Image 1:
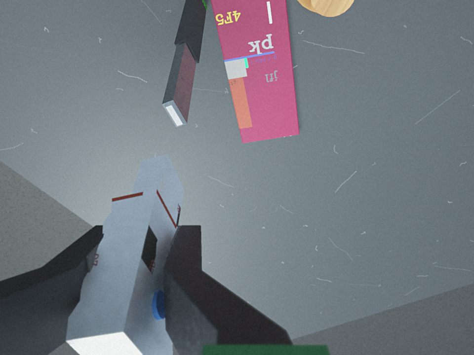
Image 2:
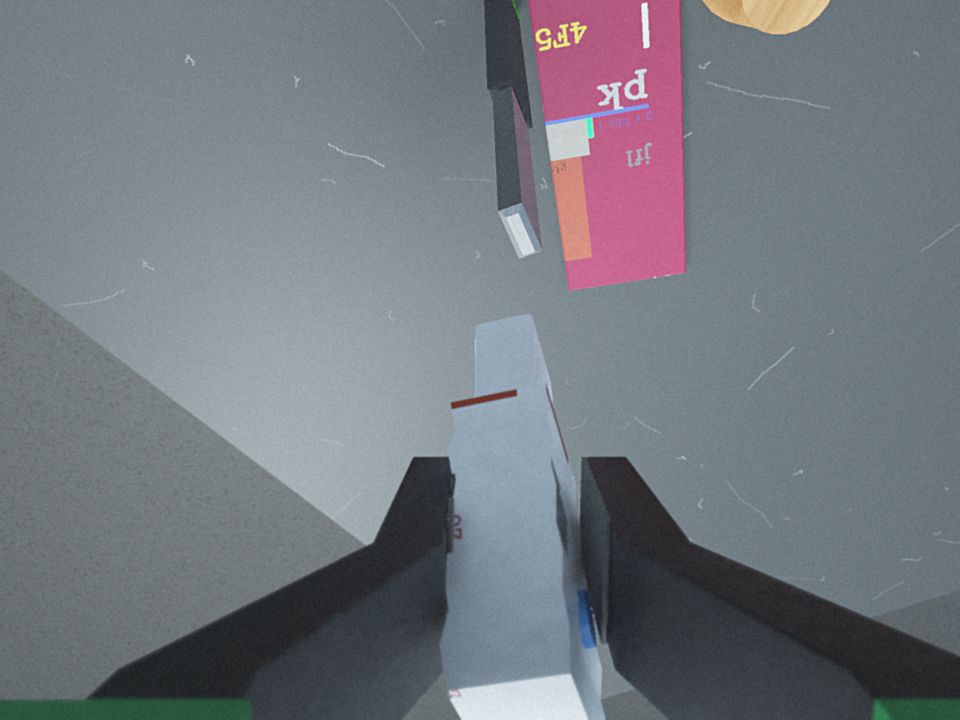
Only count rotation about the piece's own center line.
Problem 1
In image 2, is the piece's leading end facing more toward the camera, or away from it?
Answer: away
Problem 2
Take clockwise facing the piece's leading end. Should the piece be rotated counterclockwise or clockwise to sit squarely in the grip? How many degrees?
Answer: counterclockwise, 15°
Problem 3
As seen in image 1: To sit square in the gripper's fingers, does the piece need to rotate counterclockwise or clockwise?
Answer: clockwise
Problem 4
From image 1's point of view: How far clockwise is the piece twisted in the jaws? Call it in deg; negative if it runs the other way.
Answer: -15
